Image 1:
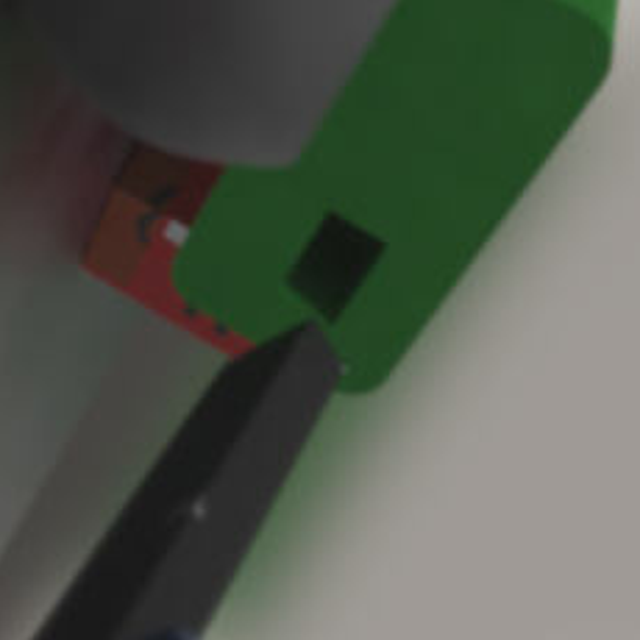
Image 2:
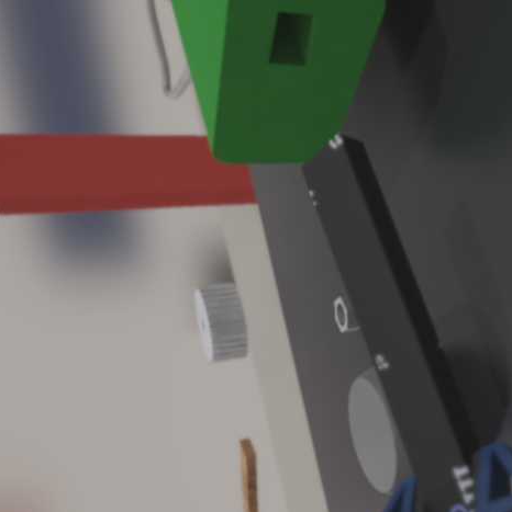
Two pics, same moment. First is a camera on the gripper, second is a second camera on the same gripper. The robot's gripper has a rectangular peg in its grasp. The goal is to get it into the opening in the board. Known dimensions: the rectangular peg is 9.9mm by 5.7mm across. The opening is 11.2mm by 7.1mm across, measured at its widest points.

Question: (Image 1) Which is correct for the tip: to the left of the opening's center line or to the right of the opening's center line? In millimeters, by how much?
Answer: 0 mm
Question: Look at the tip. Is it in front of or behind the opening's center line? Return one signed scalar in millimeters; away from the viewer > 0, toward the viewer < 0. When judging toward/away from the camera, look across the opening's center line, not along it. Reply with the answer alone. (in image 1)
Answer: -1
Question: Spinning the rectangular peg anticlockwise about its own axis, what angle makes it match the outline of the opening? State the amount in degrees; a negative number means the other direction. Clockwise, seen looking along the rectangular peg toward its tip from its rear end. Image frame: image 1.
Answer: 27.6
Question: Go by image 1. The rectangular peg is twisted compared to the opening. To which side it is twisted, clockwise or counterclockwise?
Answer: Clockwise
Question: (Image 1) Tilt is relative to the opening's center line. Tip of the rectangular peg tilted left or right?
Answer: Right
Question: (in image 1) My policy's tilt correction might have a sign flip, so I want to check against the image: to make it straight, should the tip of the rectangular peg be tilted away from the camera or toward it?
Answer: The tip should be tilted toward the camera.
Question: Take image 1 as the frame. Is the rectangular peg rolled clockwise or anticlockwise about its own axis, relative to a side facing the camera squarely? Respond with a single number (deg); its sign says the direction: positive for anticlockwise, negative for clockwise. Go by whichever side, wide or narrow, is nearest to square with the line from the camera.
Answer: -29.5
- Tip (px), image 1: (284, 364)
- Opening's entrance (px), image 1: (331, 269)
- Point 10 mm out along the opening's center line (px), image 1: (313, 309)
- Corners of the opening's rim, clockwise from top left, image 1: (329, 209), (388, 244), (332, 326), (276, 292)
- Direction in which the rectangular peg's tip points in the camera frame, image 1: [0.36, -0.46, 0.82]
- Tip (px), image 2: (331, 154)
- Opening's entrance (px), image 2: (293, 40)
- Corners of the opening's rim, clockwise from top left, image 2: (278, 11), (319, 15), (306, 65), (268, 63)
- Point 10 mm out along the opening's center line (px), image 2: (308, 87)
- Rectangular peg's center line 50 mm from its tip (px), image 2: (435, 428)
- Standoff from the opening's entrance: 23 mm
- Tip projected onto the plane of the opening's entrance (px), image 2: (295, 42)
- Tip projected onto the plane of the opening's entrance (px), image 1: (328, 263)
